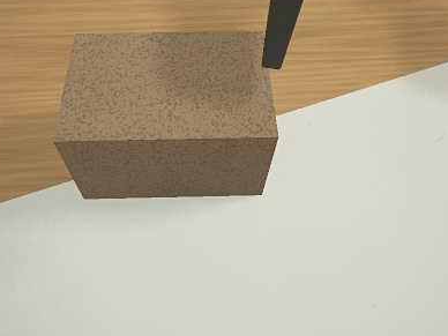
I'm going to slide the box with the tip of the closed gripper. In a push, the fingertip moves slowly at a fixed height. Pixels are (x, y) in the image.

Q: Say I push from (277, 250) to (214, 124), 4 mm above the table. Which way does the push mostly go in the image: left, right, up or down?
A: up

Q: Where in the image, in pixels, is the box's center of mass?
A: (171, 117)

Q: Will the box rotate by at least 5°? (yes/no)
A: yes
